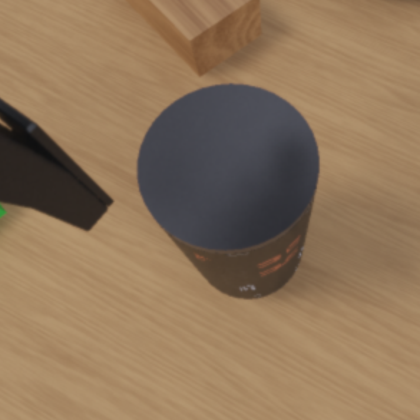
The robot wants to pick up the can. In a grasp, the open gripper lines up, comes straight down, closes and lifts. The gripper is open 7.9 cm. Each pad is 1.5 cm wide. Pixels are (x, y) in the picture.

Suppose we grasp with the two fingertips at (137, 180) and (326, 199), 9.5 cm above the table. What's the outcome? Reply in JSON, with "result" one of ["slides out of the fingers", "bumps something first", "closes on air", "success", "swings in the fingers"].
{"result": "success"}
